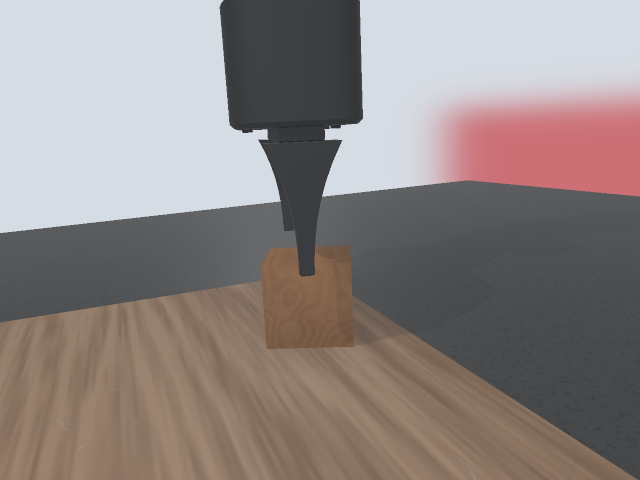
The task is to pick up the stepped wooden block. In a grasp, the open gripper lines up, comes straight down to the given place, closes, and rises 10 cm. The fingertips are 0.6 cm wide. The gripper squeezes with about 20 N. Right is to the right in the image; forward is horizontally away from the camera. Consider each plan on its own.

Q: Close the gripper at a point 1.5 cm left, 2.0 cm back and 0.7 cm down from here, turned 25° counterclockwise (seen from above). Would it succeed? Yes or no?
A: No

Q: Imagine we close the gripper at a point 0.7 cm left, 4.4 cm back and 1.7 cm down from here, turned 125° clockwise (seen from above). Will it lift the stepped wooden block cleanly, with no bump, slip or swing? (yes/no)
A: no

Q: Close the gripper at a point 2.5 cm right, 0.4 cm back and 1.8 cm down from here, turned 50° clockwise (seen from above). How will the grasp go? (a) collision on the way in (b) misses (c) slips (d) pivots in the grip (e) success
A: c

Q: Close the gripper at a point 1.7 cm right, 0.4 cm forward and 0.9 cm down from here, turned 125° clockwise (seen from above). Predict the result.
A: It slips out as the fingers close.

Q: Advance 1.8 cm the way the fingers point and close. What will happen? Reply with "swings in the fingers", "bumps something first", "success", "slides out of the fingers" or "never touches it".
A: success

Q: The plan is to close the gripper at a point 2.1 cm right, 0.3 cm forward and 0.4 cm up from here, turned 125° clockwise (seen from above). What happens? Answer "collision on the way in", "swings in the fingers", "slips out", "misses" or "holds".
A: misses

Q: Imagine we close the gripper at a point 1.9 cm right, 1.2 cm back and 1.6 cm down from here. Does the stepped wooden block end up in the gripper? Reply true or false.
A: true

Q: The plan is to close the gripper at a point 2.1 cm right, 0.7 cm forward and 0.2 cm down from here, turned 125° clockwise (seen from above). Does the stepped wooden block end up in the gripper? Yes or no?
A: No

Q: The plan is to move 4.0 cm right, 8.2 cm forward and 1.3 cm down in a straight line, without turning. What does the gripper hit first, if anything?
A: The stepped wooden block
